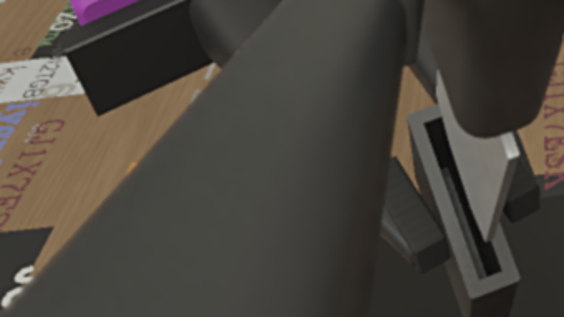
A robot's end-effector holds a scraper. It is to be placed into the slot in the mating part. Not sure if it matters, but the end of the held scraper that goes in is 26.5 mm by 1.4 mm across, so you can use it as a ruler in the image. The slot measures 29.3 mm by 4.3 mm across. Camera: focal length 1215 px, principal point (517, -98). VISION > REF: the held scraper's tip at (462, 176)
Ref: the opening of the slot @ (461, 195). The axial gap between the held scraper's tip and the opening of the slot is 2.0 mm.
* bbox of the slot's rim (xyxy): [423, 114, 502, 280]
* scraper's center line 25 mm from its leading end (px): (468, 138)
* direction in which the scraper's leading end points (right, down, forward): [-0.08, 0.44, 0.90]
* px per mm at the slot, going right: 5.7
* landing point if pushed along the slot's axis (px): (462, 178)
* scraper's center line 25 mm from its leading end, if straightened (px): (463, 138)
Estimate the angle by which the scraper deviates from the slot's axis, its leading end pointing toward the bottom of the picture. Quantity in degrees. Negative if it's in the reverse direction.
0
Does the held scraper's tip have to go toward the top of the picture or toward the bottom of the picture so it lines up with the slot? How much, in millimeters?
down, 3 mm
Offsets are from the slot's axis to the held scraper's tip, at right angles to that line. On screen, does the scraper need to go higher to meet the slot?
No
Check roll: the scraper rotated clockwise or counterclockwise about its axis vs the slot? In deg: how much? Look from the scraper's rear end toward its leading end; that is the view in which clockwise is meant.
clockwise, 1°
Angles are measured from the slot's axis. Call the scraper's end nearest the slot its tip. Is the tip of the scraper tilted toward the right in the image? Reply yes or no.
no
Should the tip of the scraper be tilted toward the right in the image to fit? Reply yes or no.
yes
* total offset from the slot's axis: 3 mm
